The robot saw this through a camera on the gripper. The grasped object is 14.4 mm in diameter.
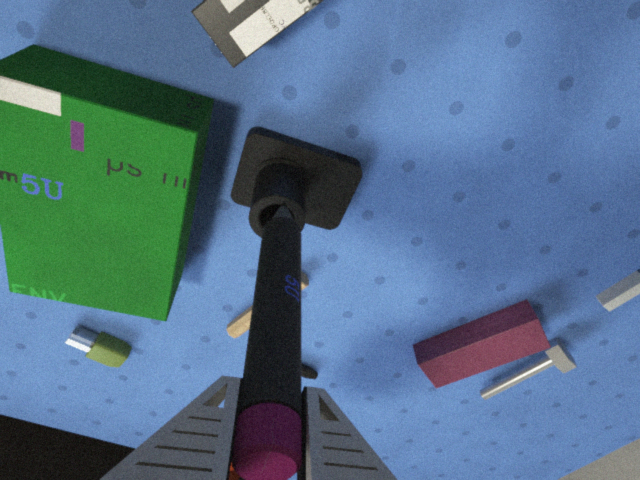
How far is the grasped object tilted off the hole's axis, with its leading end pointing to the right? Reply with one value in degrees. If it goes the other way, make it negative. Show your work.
Leading end at [283, 204]
50 mm back along its center line: [278, 280]
If it were straight, that would be at [278, 285]
The difference has a component of 0.1 px to the left
At about 3.12 px/mm, that's 0.1 / 3.12 = 0.0 mm
Its tail end leans asin(0.0 / 50) = 0° that way
Answer: 0

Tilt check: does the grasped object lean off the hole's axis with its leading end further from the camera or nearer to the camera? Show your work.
If it were straight, the grasped object would be seen about 32° from end-on
It's seen about 29° from end-on
Its tail end leans 32 - 29 = 3° nearer to the camera, so its leading end points further from the camera
Answer: further

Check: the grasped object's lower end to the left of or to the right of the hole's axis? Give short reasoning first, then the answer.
Leading end at [283, 204], hole at [277, 220]
Gap along the axis ≈ 1.4 mm
Pushed straight in, it lands at [283, 202]
Its miss has a component of 5.5 px to the right
Scale that way ≈ 2.37 px/mm
Offset = 5.5 / 2.37 = 2.3 mm
Answer: right

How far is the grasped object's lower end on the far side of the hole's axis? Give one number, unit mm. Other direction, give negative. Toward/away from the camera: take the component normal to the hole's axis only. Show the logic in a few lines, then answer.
Leading end at [283, 204], hole at [277, 220]
Gap along the axis ≈ 1.4 mm
Pushed straight in, it lands at [283, 202]
Its miss has a component of 18.5 px nearer to the camera
Scale that way ≈ 1.99 px/mm
Offset = 18.5 / 1.99 = 9.3 mm
Answer: -9.3
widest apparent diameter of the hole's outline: 36 px
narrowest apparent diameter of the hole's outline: 29 px
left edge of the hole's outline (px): [259, 218]
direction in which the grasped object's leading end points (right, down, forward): [-0.03, -0.57, 0.82]
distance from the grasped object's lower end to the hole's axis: 9.6 mm
